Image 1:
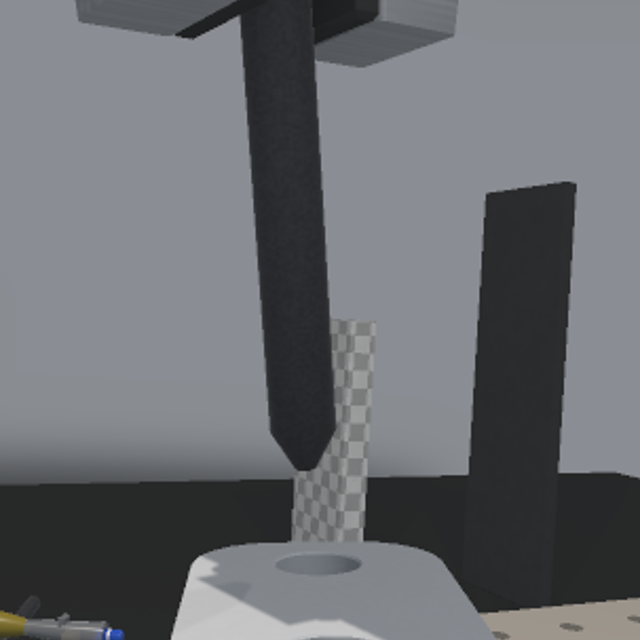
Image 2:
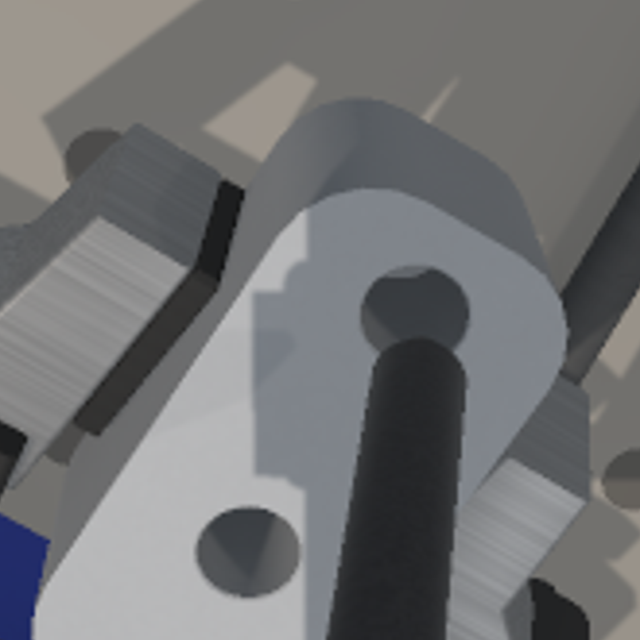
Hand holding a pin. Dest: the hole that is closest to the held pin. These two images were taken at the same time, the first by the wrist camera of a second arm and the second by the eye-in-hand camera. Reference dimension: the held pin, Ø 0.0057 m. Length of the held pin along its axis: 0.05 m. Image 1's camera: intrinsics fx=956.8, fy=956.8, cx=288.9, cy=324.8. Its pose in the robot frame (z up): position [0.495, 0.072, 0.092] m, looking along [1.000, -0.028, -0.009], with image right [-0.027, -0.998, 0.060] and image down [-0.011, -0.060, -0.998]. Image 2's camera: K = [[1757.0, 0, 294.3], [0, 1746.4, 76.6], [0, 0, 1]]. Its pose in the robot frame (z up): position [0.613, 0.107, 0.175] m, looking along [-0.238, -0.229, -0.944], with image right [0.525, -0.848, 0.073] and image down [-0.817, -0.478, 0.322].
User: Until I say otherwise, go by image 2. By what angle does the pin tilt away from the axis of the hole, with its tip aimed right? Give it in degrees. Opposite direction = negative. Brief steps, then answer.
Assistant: Tip at (422, 348)
20 mm back along its center line: (396, 558)
If it were straight, that would be at (454, 522)
The difference has a component of 63.9 px left
At about 19.48 px/mm, that's 63.9 / 19.48 = 3.3 mm
Its back end leans asin(3.3 / 20) = 9° that way, so its tip points right
Answer: 9
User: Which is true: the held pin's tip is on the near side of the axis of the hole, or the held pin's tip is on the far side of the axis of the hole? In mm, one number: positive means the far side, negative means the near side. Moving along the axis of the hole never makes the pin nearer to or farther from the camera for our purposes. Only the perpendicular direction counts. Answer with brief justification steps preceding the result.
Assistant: Image 2: tip at (422, 348), hole at (414, 316)
Image 1: tip at (305, 467), hole at (317, 562)
Let g be the gap along the axis, d the offset away from image 2's camera, and s the offset to the right in image 2
s ≈ 0.1 mm
In image 2 it looks 2.1 mm out along the axis: 0.43 g + 0.9 d = 2.1
In image 1 it looks 8.0 mm out along the axis: 0.97 g - 0.18 d + 0.19 s = 8.0
Solving: g = 8.0 mm, d = -1.5 mm
Answer: -1.5
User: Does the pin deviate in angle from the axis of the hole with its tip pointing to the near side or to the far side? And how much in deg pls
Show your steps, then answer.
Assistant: Tip at (422, 348)
20 mm back along its center line: (396, 558)
If it were straight, that would be at (454, 522)
The difference has a component of 29.6 px to the far side
At about 16.96 px/mm, that's 29.6 / 16.96 = 1.7 mm
Its back end leans asin(1.7 / 20) = 5° that way, so its tip points to the near side
Answer: 5° to the near side
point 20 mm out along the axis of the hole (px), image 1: (316, 328)
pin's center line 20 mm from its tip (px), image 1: (290, 237)
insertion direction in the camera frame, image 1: [0.01, 1.00, 0.02]
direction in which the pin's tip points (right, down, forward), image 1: [0.07, 0.98, 0.20]
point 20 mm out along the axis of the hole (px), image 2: (442, 469)
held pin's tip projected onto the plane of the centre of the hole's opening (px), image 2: (413, 295)
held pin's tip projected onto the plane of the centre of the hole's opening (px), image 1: (306, 559)
